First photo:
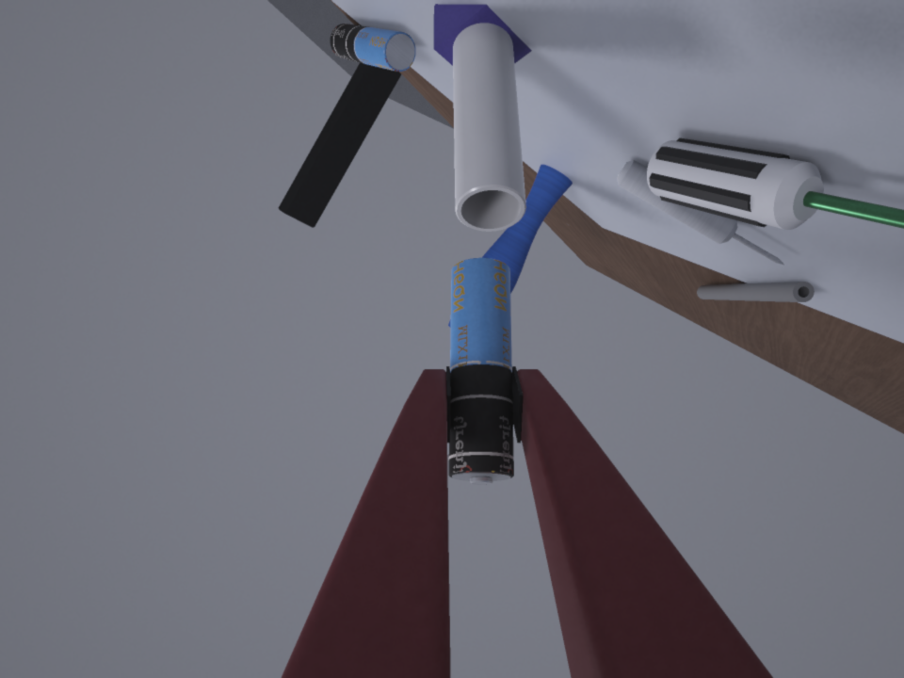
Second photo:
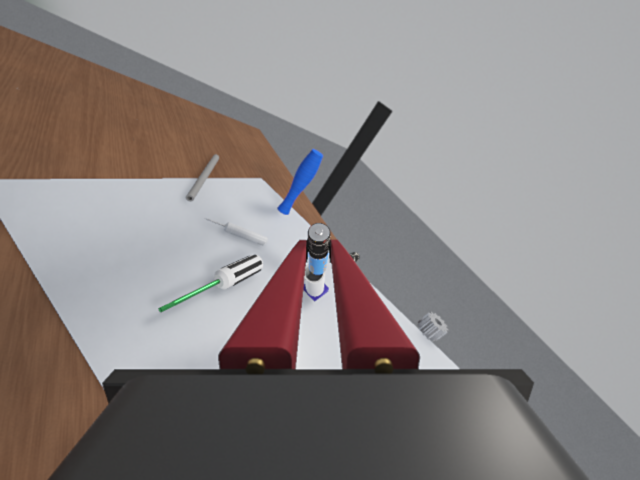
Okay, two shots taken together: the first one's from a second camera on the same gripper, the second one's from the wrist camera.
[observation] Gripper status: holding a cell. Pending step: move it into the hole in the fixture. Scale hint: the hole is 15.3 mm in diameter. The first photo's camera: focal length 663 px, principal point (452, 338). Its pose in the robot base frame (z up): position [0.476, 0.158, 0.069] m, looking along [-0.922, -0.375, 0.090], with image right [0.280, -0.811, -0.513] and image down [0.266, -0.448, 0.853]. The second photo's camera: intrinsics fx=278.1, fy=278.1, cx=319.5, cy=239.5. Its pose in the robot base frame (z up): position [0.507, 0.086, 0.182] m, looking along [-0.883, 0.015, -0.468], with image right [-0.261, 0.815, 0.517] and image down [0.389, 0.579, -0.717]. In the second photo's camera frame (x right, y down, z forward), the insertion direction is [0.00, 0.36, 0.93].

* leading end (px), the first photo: (480, 269)
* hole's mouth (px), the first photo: (490, 210)
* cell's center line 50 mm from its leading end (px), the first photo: (481, 477)
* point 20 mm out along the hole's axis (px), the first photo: (493, 274)
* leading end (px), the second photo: (317, 266)
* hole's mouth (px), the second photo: (314, 272)
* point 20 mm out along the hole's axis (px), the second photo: (313, 266)
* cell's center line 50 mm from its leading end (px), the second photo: (319, 232)
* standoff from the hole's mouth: 18.4 mm
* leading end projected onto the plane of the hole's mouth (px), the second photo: (317, 272)
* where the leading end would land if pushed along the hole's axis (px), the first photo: (478, 210)
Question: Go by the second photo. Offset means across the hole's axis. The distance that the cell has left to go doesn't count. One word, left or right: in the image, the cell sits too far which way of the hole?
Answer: right
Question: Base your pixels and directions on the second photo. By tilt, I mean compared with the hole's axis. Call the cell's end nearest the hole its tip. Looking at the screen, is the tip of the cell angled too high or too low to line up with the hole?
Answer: Too low
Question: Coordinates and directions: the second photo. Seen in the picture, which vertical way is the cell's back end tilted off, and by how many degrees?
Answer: Up, 9.2°
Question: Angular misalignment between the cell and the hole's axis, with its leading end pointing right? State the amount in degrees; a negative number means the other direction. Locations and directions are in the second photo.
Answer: -1.1
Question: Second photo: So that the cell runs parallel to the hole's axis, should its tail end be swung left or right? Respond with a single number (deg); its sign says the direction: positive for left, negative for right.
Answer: 1.1
